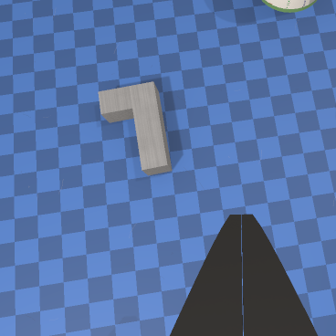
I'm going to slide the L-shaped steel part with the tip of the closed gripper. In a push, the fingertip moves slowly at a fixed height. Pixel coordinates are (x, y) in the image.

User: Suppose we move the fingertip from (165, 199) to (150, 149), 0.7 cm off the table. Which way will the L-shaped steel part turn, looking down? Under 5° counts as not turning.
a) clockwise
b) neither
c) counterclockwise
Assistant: b
